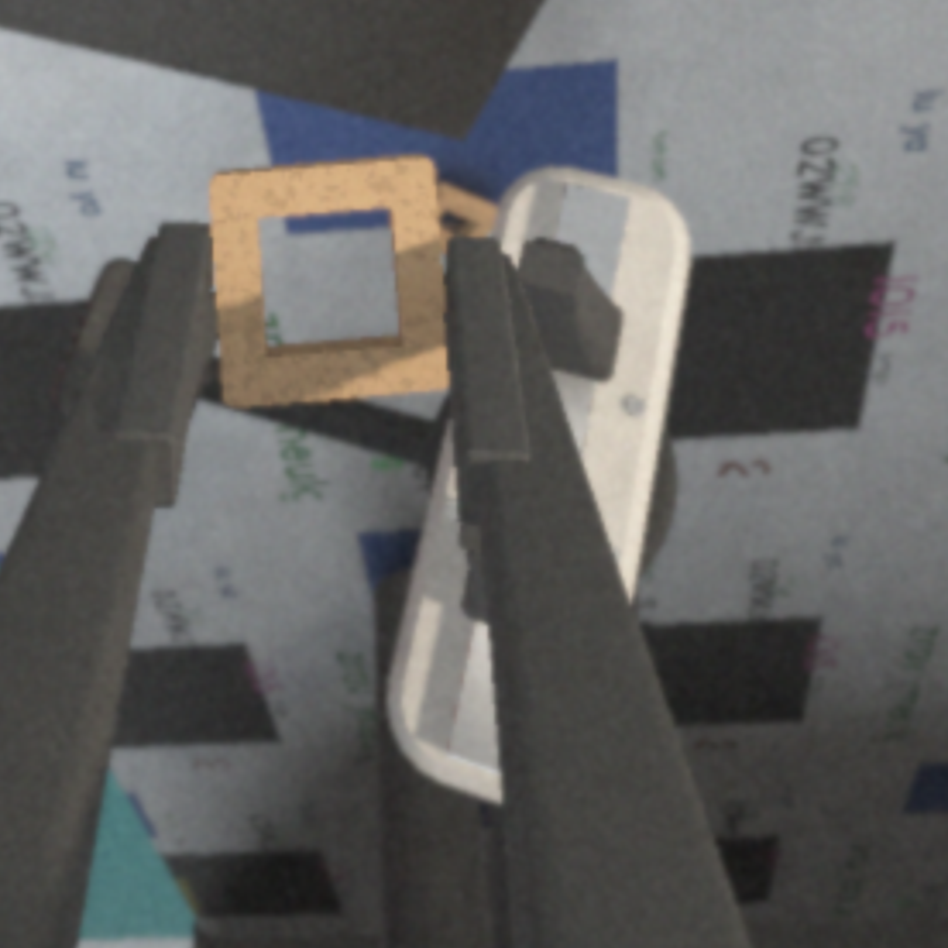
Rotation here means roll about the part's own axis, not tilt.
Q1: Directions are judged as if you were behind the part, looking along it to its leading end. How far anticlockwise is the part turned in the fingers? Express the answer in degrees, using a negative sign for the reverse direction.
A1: 7.3

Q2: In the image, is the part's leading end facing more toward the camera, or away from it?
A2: away
